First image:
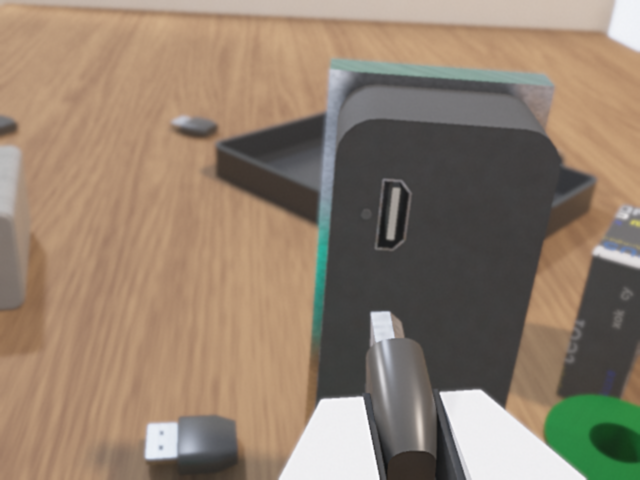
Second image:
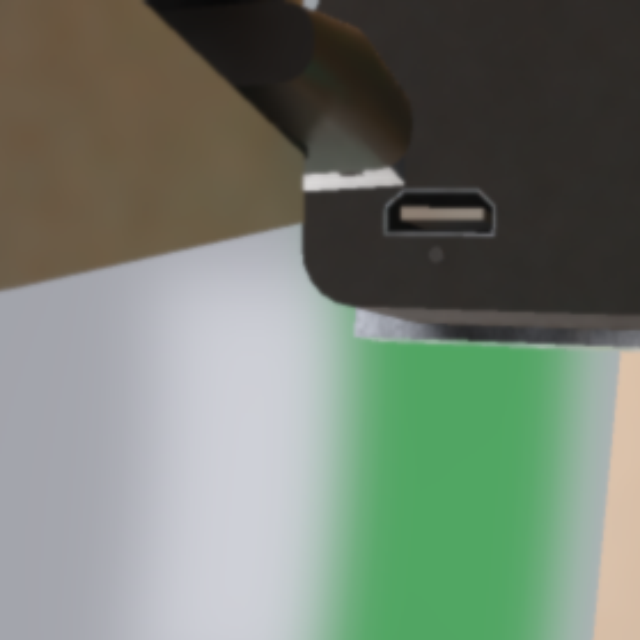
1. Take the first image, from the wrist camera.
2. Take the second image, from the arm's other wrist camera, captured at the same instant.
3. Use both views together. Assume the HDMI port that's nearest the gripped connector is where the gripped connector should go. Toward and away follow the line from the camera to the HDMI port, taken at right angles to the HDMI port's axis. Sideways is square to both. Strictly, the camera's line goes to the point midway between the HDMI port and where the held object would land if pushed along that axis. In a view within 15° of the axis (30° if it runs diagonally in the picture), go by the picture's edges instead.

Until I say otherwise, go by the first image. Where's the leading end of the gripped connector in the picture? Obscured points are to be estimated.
(385, 345)

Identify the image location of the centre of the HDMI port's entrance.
(393, 215)

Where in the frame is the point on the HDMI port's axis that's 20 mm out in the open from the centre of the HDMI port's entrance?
(399, 265)

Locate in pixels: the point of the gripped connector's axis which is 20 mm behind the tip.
(403, 450)

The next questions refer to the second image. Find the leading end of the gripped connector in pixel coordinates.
(333, 166)

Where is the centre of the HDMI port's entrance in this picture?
(439, 212)

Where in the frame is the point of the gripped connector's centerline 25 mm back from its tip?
(220, 55)

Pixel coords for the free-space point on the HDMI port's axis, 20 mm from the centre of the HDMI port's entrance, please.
(375, 178)

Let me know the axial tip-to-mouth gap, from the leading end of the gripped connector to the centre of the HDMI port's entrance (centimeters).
3.83 cm

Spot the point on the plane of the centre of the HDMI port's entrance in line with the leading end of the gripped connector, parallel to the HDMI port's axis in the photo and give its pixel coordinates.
(467, 234)

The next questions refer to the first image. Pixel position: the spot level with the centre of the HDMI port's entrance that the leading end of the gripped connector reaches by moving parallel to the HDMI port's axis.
(377, 233)

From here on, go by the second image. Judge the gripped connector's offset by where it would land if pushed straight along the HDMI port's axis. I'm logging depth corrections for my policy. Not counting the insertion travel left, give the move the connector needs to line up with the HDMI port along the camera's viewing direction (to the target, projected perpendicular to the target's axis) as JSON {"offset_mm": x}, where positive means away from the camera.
{"offset_mm": 4.8}

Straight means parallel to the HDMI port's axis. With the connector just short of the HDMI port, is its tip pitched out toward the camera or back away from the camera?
Back away from the camera

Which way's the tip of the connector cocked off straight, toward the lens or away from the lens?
Away

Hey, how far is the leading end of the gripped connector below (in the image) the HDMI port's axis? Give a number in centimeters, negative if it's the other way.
0.08

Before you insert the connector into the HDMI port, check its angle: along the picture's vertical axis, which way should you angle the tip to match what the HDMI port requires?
Up

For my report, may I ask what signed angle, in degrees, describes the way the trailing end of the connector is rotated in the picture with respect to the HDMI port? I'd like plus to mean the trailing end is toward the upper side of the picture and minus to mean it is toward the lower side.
+8°

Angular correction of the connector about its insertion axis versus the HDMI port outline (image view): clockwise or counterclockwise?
clockwise

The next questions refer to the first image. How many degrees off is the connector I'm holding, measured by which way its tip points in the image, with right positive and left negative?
-4°

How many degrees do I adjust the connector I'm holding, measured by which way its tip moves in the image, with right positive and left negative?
4°

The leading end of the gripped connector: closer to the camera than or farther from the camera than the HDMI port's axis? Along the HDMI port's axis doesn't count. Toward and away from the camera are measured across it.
farther

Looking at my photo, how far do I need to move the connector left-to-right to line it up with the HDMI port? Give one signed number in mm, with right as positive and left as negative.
+3.4 mm
